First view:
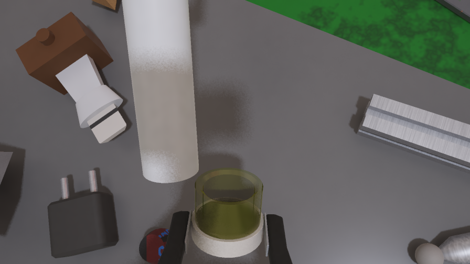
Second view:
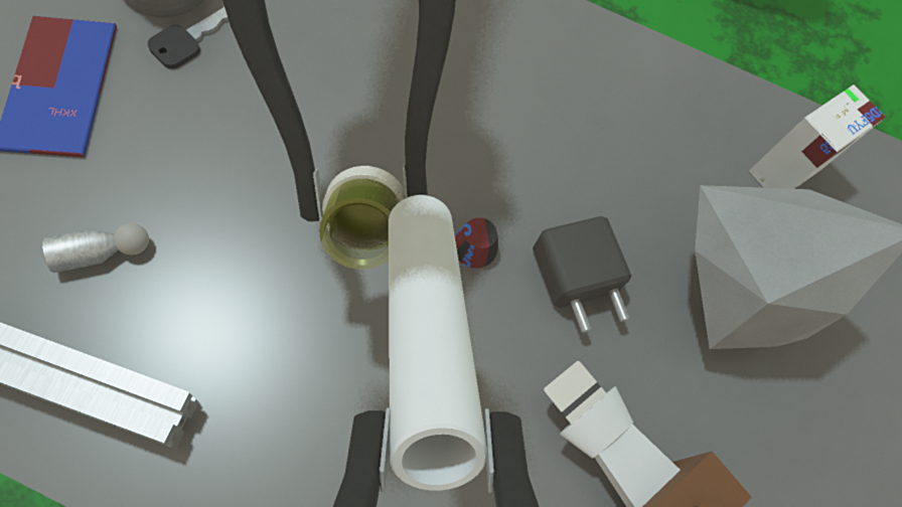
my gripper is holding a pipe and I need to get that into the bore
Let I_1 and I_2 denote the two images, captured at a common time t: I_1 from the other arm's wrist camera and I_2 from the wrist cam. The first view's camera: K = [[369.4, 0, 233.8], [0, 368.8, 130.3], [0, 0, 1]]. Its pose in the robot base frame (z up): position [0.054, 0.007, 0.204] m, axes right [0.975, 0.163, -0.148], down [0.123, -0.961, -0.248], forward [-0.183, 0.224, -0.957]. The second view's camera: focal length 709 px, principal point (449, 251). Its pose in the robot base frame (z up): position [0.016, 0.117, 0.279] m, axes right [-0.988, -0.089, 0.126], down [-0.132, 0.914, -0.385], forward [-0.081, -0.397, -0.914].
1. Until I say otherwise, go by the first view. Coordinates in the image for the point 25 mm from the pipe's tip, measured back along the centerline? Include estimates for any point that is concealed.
(165, 104)
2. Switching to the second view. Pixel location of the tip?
(420, 223)
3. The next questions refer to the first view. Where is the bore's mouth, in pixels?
(229, 184)
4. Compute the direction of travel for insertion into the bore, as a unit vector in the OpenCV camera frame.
[-0.04, 0.91, 0.41]
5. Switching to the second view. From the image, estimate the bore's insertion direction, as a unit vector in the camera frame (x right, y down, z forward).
[-0.01, -0.49, 0.87]
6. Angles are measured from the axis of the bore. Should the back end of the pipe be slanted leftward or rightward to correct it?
It should be slanted leftward.
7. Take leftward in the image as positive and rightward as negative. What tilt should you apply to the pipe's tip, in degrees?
-5°
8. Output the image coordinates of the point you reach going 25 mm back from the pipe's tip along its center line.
(423, 267)
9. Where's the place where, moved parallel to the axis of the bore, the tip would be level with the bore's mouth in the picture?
(421, 208)
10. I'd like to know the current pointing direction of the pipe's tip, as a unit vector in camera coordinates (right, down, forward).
[-0.08, -0.55, 0.83]
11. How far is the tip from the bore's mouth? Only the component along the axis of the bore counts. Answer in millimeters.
11 mm
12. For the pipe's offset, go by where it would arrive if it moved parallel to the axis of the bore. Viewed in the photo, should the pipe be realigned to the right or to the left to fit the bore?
Left
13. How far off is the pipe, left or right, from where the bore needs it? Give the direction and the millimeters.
19 mm right
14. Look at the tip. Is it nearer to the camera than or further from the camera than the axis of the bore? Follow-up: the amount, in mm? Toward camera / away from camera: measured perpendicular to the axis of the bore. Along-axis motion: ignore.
13 mm nearer
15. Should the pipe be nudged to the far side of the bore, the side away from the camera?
Yes
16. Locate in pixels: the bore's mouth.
(359, 234)
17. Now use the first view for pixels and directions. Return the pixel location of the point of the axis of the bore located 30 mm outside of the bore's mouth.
(231, 115)
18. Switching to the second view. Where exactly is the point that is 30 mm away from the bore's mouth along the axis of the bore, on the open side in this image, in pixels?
(349, 281)
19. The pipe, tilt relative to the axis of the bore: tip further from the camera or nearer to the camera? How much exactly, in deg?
3° nearer
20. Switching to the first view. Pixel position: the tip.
(171, 170)
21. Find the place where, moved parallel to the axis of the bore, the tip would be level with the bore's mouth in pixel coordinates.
(172, 194)
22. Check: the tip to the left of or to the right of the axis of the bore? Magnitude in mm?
22 mm left
